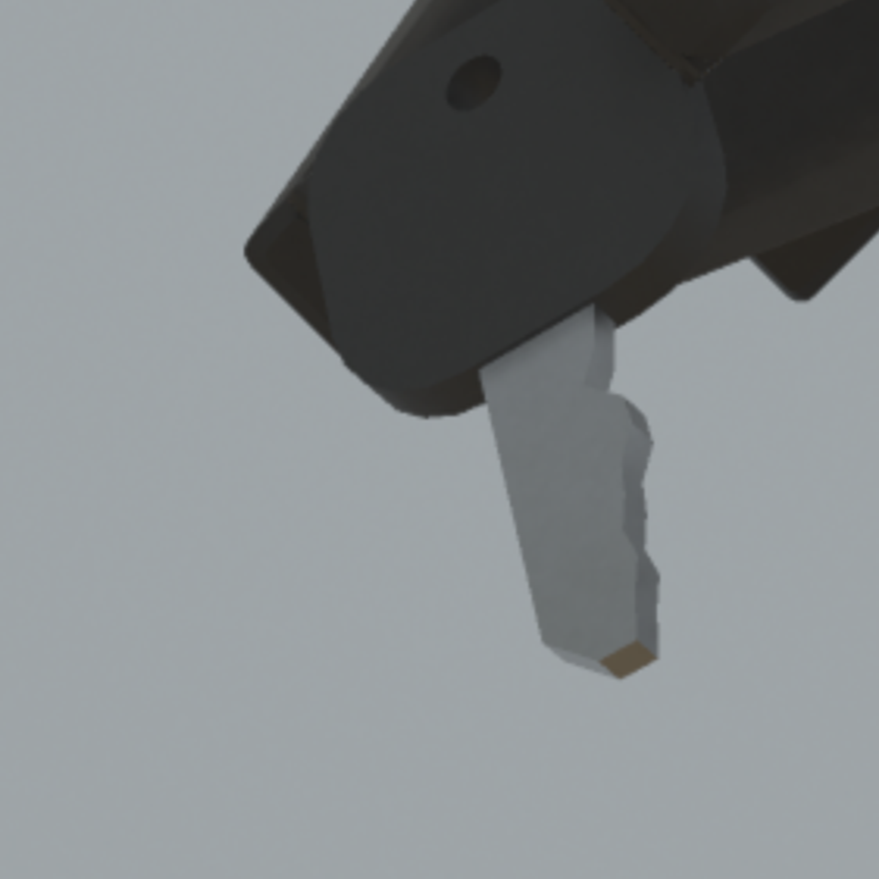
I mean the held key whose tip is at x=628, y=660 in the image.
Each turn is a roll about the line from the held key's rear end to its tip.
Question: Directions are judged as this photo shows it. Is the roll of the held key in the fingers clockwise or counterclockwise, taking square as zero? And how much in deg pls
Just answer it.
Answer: 20 deg clockwise
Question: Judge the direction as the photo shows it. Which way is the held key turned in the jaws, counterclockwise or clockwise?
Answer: clockwise
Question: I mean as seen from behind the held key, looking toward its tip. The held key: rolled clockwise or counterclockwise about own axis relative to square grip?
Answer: counterclockwise
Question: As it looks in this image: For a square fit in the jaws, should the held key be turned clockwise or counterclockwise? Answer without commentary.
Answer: counterclockwise
